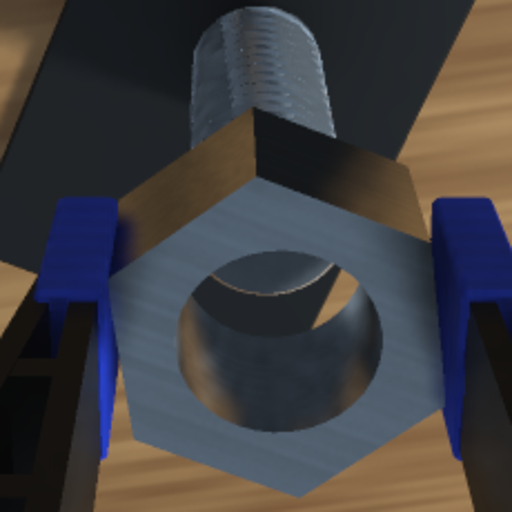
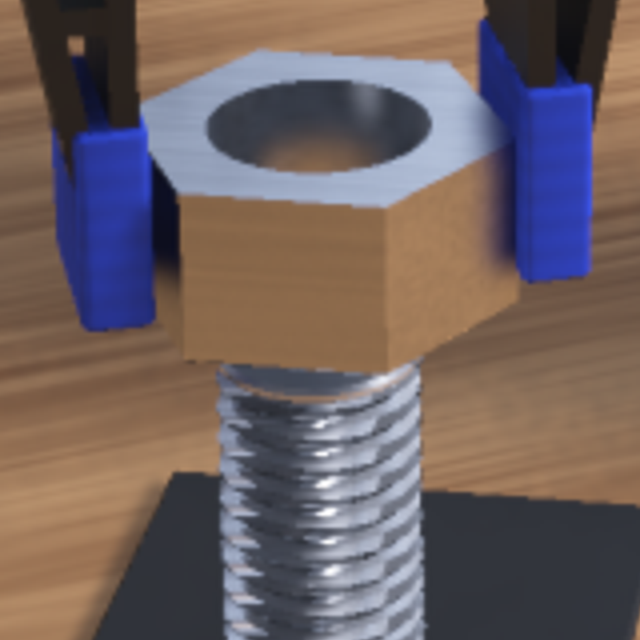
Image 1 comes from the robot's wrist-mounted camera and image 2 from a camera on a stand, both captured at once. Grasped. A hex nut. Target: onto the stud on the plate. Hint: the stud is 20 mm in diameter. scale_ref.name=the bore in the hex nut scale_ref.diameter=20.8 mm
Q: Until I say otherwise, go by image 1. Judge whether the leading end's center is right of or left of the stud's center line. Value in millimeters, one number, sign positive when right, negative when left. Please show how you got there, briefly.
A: Leading end at (272, 256), stud at (267, 224)
Gap along the axis ≈ 5.9 mm
Pushed straight on, it lands at (270, 230)
Its miss has a component of 3.0 px right
Scale that way ≈ 8.6 px/mm
Offset = 3.0 / 8.6 = 0.3 mm
Answer: 0.3

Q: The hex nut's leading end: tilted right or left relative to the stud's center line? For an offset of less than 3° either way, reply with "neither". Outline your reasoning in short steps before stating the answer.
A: Leading end at (272, 256)
10 mm back along its center line: (276, 305)
If it were straight, that would be at (276, 305)
The difference has a component of 0.0 px left
At about 9.54 px/mm, that's 0.0 / 9.54 = 0.0 mm
Its back end leans asin(0.0 / 10) = 0° that way
Answer: neither
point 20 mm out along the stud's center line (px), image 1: (273, 320)
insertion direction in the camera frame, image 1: [0.00, -0.28, 0.96]
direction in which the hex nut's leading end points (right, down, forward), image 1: [0.00, -0.28, 0.96]
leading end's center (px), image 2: (322, 290)
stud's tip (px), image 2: (318, 343)
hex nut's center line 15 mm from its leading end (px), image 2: (319, 145)
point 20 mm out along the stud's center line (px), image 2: (313, 151)
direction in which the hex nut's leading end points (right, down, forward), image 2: [-0.03, 0.91, 0.41]
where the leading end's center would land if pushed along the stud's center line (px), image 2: (323, 346)
